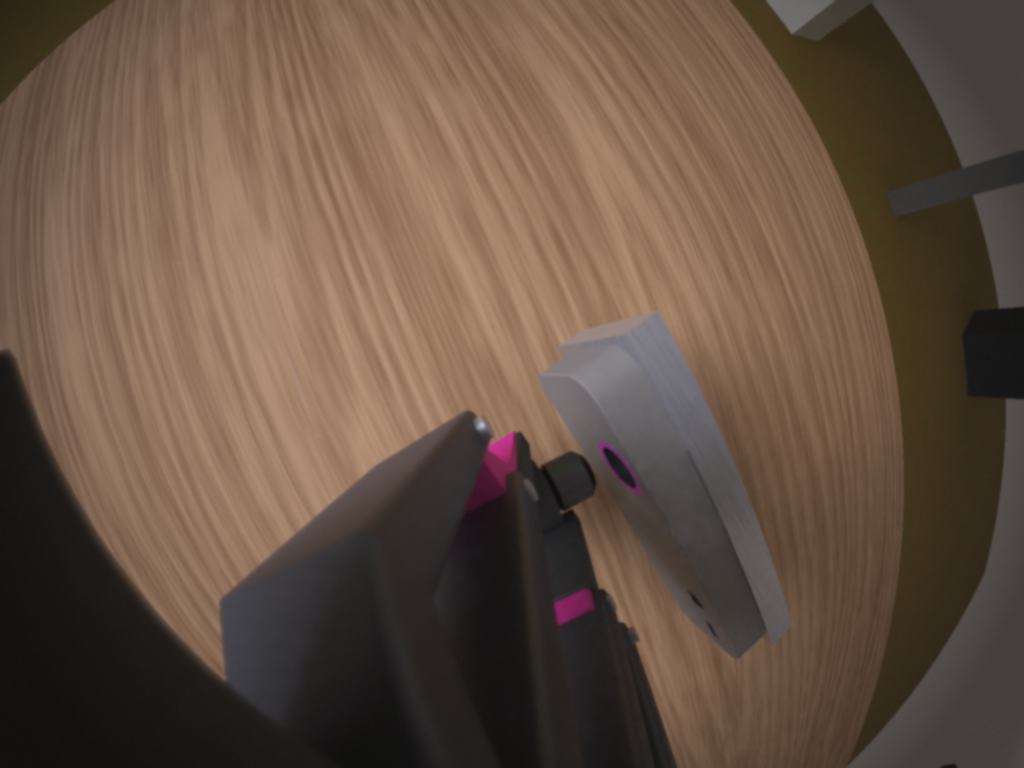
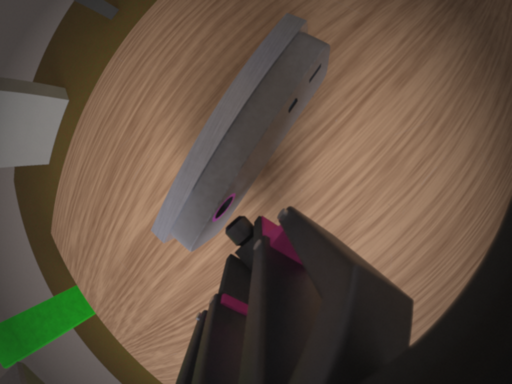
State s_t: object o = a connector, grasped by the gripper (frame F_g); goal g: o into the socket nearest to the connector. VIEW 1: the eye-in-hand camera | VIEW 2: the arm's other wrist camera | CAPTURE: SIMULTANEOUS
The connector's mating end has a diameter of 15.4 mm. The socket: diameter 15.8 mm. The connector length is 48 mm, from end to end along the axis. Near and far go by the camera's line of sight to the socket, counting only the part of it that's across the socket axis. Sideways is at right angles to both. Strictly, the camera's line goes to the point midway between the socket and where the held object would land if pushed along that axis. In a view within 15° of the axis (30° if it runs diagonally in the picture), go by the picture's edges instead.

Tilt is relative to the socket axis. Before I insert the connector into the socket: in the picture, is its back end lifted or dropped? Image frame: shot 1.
Lifted

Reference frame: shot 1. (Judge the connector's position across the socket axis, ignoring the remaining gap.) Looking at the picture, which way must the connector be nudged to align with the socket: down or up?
Down

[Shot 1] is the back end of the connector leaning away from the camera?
no

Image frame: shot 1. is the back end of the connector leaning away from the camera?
no

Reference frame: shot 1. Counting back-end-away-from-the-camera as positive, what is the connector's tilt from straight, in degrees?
-5 degrees
